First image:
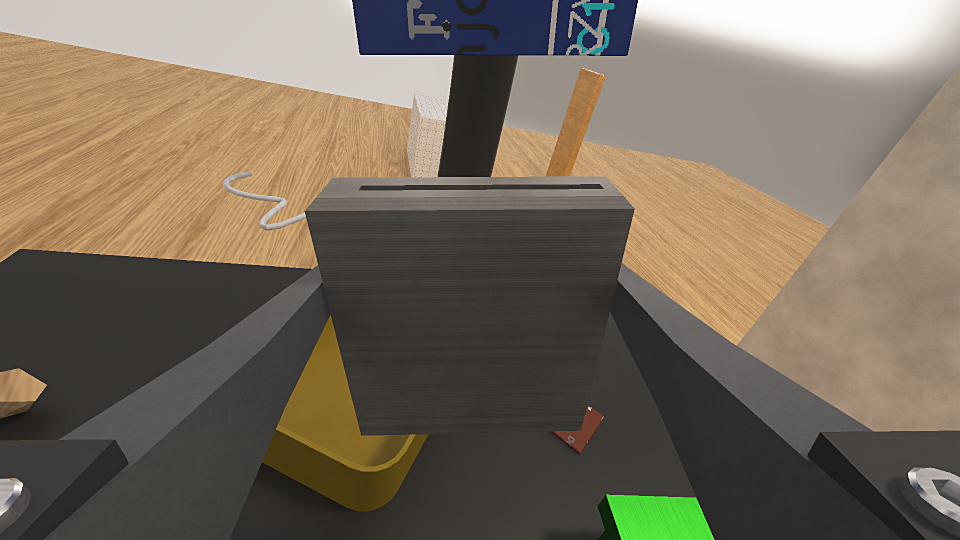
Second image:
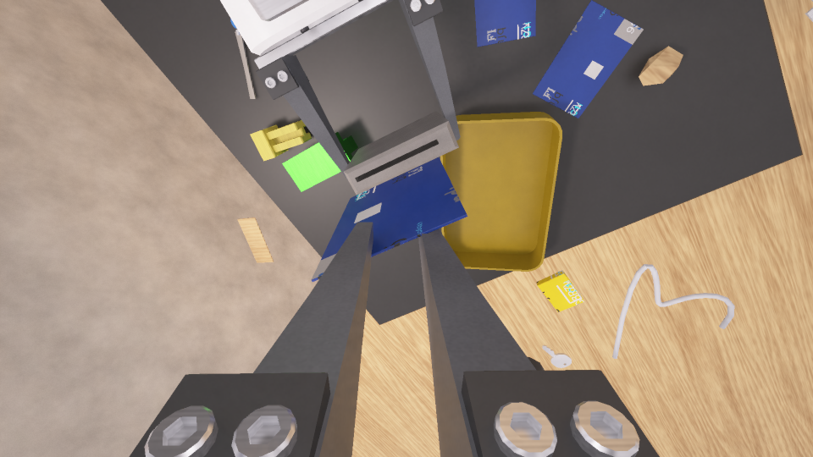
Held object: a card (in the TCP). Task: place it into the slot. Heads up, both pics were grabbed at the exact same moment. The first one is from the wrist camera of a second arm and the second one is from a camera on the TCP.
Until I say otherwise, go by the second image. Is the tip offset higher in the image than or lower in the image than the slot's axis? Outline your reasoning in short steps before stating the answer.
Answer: Tip at (393, 178), slot at (396, 161)
Gap along the axis ≈ 26.6 mm
Pushed straight in, it lands at (394, 167)
Its miss has a component of 6.1 px toward the bottom of the picture
Scale that way ≈ 1.6 px/mm
Offset = 6.1 / 1.6 = 3.8 mm
Answer: Lower
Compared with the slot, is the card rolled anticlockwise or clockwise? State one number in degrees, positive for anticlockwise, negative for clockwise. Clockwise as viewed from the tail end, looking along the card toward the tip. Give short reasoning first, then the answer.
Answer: Across its tip, its midline runs from (352, 197) to (436, 158)
Matched to the slot, that would run from (352, 197) to (436, 158)
So it's rolled about 0°
Answer: 0
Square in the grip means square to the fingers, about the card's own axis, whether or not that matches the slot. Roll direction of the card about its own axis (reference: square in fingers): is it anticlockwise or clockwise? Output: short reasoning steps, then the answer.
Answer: Across its tip, its midline runs from (352, 197) to (436, 158)
Square in the fingers, that would run from (347, 178) to (440, 179)
So it's rolled about 26° anticlockwise
Answer: Anticlockwise
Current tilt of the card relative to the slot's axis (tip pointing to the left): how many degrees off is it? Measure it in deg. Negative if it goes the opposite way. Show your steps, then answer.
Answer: Tip at (393, 178)
50 mm back along its center line: (390, 210)
If it were straight, that would be at (390, 210)
The difference has a component of 0.4 px to the left
At about 2.43 px/mm, that's 0.4 / 2.43 = 0.2 mm
Its tail end leans asin(0.2 / 50) = 0° that way
Answer: 0
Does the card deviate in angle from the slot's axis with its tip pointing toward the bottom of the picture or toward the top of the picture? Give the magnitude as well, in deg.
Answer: 0°
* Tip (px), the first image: (494, 55)
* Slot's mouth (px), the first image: (481, 187)
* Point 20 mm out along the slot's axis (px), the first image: (483, 93)
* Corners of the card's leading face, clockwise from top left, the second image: (352, 196), (436, 158), (437, 159), (353, 198)
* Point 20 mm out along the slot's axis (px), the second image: (395, 168)
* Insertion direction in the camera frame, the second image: [0.00, -0.41, 0.91]
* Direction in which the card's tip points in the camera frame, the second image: [0.00, -0.40, 0.92]
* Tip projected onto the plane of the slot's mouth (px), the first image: (491, 182)
